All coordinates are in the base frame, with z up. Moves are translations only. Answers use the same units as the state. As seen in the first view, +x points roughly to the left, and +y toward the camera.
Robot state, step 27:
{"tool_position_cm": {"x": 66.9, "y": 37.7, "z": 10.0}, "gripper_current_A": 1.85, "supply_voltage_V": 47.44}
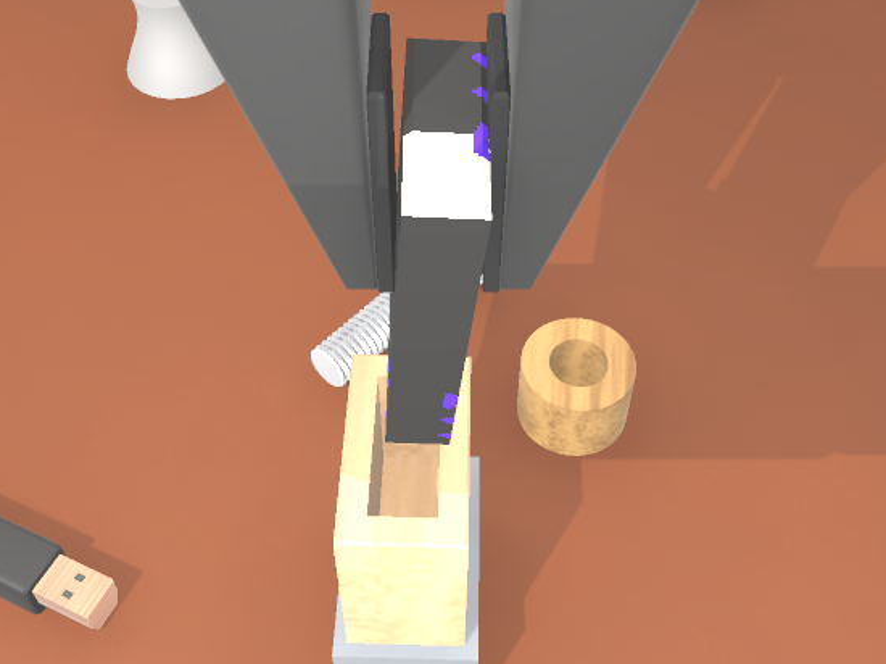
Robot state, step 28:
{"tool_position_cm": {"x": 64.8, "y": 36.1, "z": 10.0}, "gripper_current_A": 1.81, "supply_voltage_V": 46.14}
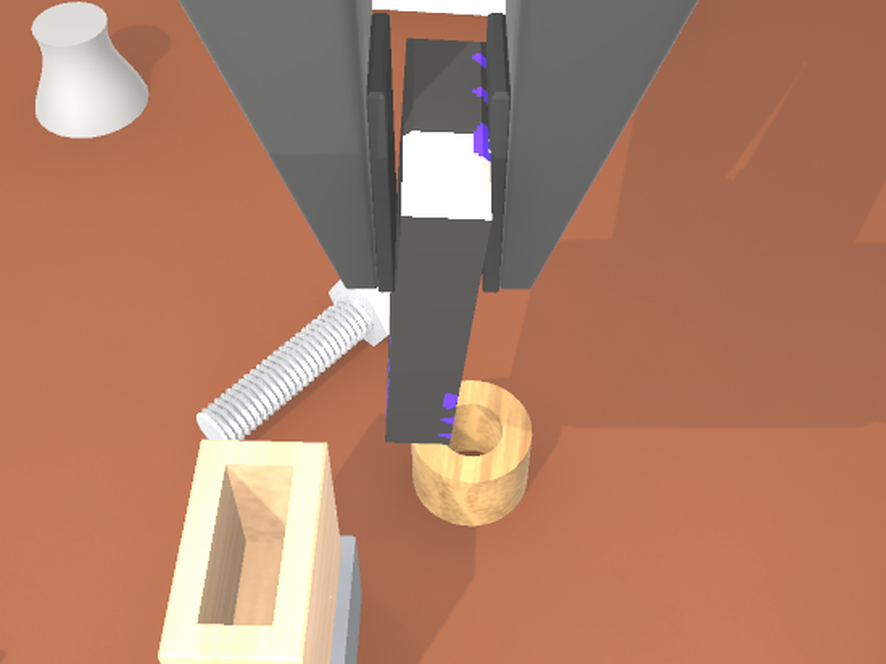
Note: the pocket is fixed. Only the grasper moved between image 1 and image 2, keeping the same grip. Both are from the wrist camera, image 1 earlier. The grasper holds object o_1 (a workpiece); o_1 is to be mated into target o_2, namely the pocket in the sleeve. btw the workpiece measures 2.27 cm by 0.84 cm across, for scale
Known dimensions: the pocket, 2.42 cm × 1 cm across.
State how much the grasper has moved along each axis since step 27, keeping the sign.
{"x": -2.1, "y": -1.6, "z": 0.0}
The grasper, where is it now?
{"x": 64.8, "y": 36.1, "z": 10.0}
